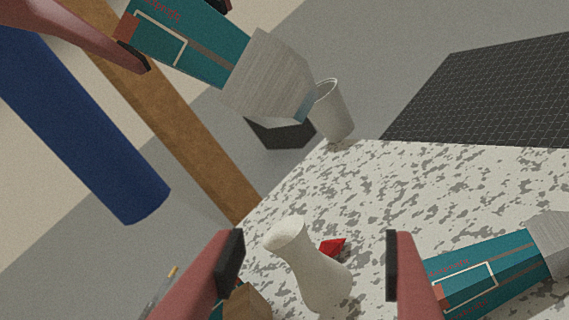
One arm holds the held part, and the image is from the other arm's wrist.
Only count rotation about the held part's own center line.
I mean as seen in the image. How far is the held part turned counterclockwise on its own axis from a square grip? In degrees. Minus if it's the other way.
29
